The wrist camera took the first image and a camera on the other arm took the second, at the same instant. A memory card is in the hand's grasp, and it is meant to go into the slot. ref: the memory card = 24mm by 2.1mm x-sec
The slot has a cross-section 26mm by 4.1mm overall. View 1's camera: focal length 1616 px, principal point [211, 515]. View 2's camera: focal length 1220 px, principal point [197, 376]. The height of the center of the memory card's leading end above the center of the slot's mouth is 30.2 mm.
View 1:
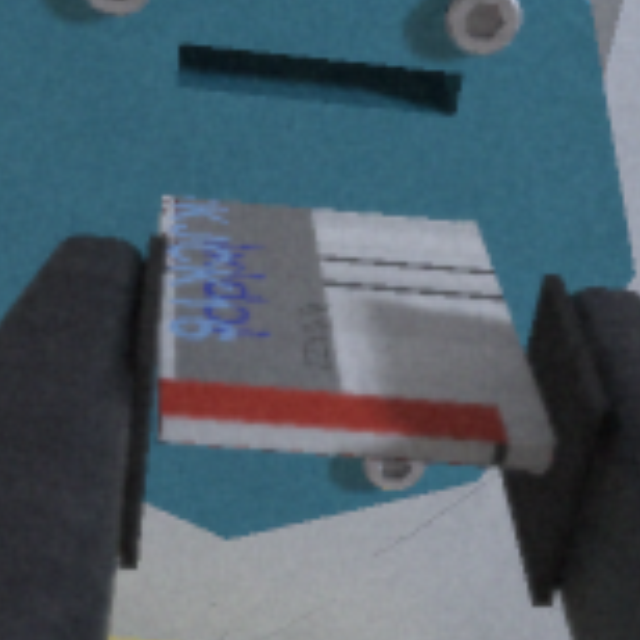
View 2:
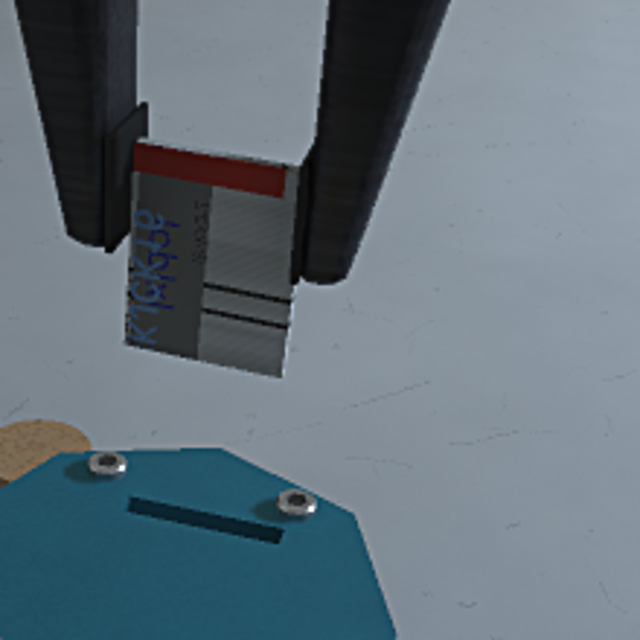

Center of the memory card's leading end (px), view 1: [318, 221]
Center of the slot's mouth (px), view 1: [319, 80]
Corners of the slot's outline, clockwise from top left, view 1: [179, 43], [463, 73], [455, 116], [175, 86]
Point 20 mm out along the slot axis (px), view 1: [328, 165]
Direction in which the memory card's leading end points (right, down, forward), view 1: [-0.02, -0.57, 0.82]
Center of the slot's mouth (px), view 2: [203, 519]
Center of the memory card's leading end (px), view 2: [203, 359]
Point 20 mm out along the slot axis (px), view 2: [208, 416]
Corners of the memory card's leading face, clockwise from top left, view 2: [128, 339], [284, 372], [281, 379], [124, 345]
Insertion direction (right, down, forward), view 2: [-0.04, 0.85, 0.53]
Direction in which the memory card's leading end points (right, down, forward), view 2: [-0.08, 0.84, 0.53]
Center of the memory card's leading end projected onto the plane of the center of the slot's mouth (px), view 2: [195, 520]
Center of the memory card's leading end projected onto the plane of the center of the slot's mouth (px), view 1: [305, 83]
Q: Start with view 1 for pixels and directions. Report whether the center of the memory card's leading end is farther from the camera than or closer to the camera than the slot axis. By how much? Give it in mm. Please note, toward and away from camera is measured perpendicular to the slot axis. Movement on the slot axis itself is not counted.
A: 0 mm
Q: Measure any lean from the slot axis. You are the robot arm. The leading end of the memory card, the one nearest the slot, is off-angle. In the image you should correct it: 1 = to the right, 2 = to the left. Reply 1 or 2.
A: 1
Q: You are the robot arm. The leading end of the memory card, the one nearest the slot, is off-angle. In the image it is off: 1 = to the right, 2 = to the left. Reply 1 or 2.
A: 2
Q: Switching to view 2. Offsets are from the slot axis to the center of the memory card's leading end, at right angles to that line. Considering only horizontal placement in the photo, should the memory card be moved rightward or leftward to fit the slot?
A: It should be moved rightward.
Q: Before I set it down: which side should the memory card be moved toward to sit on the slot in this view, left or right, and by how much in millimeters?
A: Right, 1 millimeter
